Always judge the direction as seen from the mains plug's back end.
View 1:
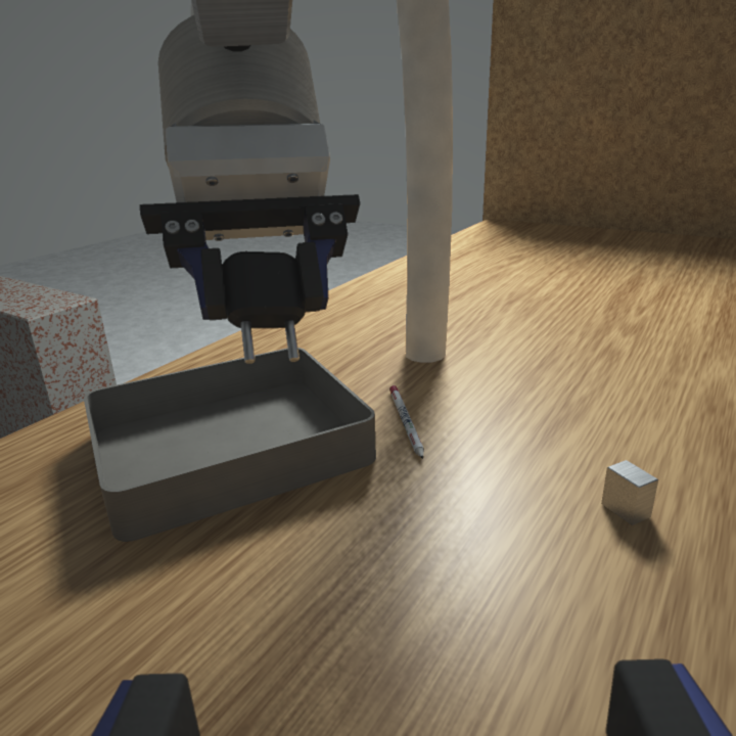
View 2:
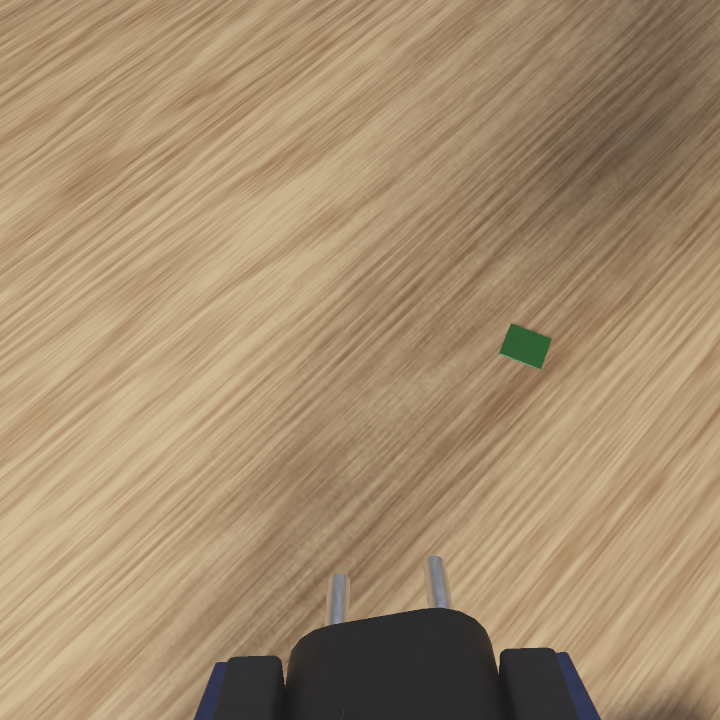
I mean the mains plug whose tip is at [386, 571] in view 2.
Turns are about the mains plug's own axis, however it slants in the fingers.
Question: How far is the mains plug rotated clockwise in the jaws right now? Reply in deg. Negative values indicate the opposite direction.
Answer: -11
